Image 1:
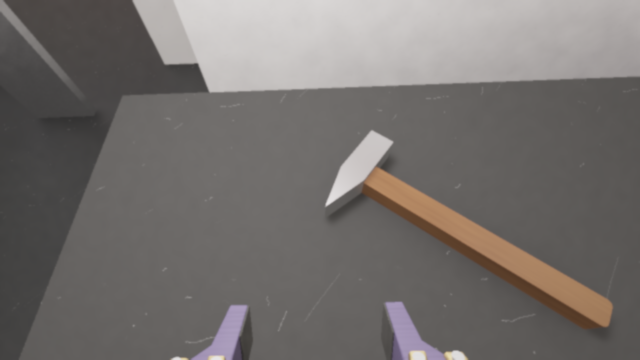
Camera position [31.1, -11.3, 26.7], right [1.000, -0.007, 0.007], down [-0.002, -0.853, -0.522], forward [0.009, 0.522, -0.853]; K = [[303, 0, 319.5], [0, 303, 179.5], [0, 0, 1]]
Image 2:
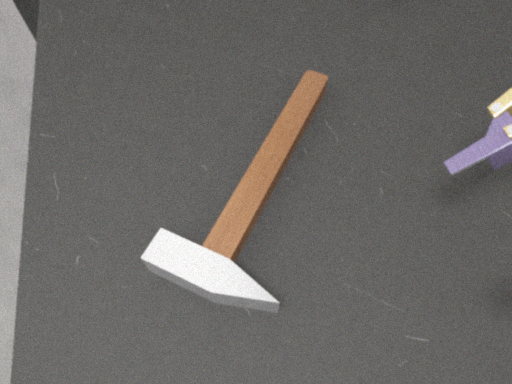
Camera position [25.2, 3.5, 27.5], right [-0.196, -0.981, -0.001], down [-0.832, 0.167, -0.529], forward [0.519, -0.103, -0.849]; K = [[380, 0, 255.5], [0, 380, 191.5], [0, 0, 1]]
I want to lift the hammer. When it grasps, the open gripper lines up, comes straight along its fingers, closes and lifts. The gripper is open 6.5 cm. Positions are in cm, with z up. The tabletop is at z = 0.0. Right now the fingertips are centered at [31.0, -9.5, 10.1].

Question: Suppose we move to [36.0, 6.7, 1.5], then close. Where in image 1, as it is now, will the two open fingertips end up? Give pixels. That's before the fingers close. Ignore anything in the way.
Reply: [333, 158] and [397, 157]

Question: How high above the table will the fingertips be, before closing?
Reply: 1.5 cm

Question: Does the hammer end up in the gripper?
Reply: No
